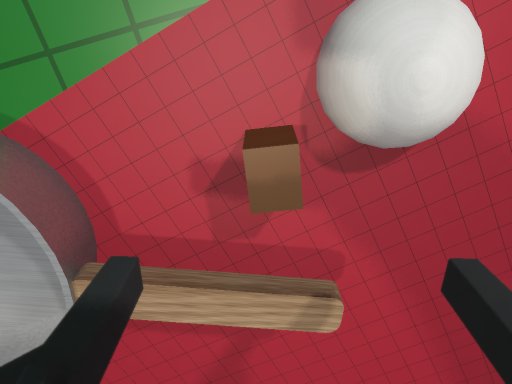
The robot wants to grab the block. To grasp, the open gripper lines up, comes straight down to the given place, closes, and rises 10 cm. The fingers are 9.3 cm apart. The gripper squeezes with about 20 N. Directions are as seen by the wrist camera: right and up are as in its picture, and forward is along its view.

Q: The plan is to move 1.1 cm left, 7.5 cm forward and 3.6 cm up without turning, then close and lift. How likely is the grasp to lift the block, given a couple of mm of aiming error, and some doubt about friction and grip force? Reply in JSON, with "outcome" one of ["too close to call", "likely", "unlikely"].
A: {"outcome": "likely"}

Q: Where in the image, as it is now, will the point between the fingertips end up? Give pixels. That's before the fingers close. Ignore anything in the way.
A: (256, 172)

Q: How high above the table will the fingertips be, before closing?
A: 0.9 cm
